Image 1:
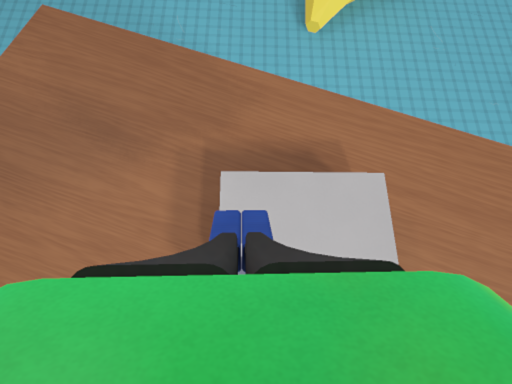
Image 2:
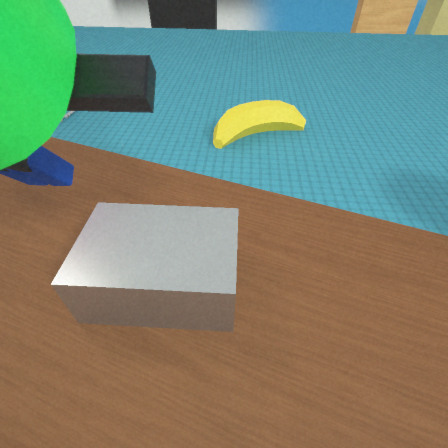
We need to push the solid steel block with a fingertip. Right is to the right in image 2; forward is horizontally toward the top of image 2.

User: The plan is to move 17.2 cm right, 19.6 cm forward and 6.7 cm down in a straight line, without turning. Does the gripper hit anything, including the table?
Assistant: No.
